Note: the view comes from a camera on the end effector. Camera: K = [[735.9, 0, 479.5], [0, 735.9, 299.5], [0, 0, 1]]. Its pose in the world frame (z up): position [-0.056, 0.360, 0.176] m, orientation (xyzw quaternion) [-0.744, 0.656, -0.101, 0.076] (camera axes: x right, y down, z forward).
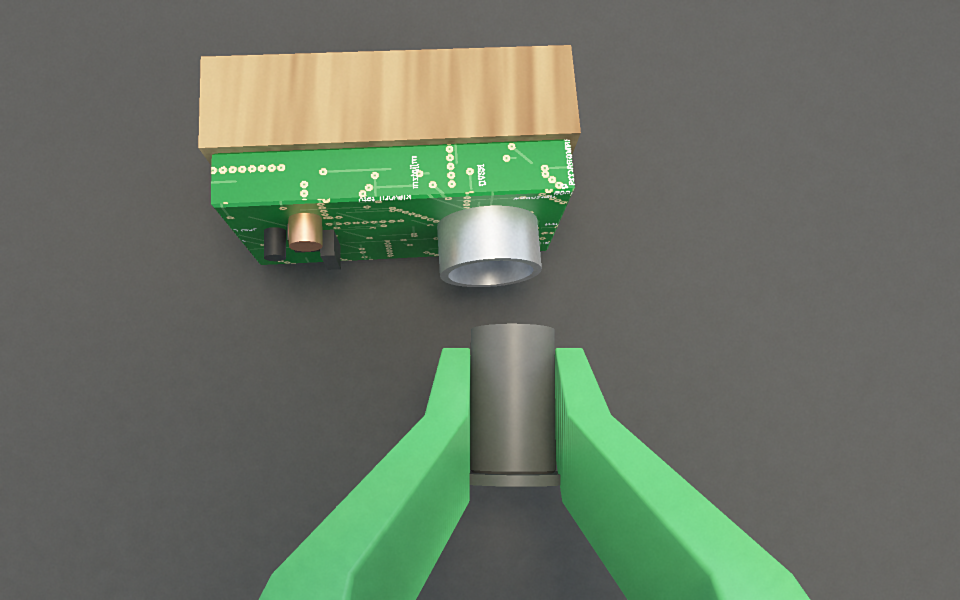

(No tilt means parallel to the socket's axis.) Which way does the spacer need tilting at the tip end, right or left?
Left

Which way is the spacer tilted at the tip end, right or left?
Right

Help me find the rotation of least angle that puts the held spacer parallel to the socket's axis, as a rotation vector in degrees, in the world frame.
[-1, 4, 4]

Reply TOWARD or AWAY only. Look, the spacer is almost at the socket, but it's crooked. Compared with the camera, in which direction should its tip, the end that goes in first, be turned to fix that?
AWAY

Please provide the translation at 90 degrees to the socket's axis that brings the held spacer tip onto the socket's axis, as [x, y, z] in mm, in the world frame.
[-0.6, 3.1, -4.5]

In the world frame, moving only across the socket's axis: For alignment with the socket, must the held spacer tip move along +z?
no

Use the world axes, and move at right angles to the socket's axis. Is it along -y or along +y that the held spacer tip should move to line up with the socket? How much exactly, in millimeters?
3.1 mm +y

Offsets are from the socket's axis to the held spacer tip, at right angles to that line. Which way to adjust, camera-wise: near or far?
Far.

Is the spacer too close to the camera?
Yes.
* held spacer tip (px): (512, 330)
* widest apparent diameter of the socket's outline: 85 px
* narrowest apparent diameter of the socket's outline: 23 px
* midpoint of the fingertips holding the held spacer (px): (511, 390)
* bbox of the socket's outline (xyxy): [448, 260, 533, 285]
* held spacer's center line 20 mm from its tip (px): (512, 428)
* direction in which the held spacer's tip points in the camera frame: [0.01, -0.98, 0.18]
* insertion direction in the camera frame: [-0.07, -0.97, 0.24]
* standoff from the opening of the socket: 13.6 mm
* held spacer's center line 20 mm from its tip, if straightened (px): (520, 428)
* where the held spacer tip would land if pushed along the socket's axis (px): (507, 266)
